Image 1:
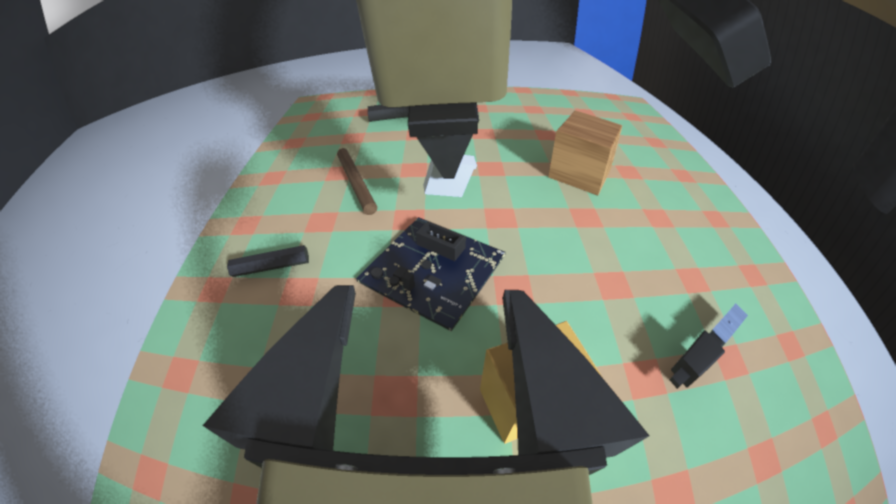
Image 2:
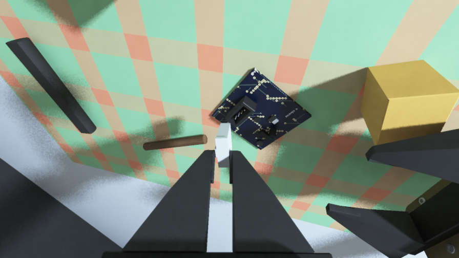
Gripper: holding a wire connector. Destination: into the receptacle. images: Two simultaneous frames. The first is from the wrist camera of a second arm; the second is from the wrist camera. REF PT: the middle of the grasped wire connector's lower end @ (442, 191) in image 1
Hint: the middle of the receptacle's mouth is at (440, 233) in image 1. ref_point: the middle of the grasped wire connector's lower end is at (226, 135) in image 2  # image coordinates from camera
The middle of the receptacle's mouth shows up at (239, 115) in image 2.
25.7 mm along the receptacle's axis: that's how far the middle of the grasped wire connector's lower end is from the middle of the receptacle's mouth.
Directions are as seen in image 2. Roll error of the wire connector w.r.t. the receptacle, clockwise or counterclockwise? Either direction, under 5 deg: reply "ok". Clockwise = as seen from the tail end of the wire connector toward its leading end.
counterclockwise
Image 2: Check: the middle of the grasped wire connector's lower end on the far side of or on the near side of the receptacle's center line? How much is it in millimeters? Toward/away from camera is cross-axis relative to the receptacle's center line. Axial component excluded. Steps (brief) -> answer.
Image 2: leading end at (226, 135), receptacle at (239, 115)
Image 1: leading end at (442, 191), receptacle at (440, 233)
Let g be the gap along the axis, d the offset away from image 2's camera, and s the offset to the right in image 2
s ≈ -4.4 mm
In image 2 it looks 16.0 mm out along the axis: 0.64 g + 0.77 d + 0.02 s = 16.0
In image 1 it looks 1.5 mm across the axis (right is positive): -0.98 d - 0.2 s = 1.5
Solving: g = 25.9 mm, d = -0.6 mm
Answer: near side, 0.6 mm
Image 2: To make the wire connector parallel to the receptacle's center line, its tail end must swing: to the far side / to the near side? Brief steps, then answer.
If it were straight, the wire connector would be seen about 47° from end-on
It's seen about 30° from end-on
Its tail end leans 47 - 30 = 17° to the near side, so its leading end points to the far side
Answer: far side
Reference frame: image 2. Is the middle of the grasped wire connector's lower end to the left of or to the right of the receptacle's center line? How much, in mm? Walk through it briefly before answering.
Leading end at (226, 135), receptacle at (239, 115)
Gap along the axis ≈ 25.7 mm
Pushed straight in, it lands at (234, 113)
Its miss has a component of 5.5 px left
Scale that way ≈ 1.25 px/mm
Offset = 5.5 / 1.25 = 4.4 mm
Answer: left, 4.4 mm
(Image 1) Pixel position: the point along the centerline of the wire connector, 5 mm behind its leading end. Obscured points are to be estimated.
(444, 184)
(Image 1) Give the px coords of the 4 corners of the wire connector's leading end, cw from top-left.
(423, 185), (459, 188), (461, 197), (424, 194)
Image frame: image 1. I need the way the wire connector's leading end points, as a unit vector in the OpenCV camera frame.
[-0.25, 0.59, 0.76]
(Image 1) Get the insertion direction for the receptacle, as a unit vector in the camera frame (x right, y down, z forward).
[0.02, 0.71, 0.70]
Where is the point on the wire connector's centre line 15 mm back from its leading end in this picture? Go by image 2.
(224, 147)
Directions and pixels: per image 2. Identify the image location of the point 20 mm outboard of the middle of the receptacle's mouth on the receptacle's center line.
(233, 132)
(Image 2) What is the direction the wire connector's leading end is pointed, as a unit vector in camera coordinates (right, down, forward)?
[0.09, -0.46, 0.88]
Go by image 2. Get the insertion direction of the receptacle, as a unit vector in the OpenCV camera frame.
[0.24, -0.66, 0.71]
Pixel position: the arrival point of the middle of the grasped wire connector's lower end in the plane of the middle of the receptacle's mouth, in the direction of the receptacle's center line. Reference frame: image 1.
(443, 228)
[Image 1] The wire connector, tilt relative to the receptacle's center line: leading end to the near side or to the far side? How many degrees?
far side, 8 deg
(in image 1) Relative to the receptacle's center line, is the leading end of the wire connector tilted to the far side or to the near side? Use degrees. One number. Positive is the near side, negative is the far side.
-8
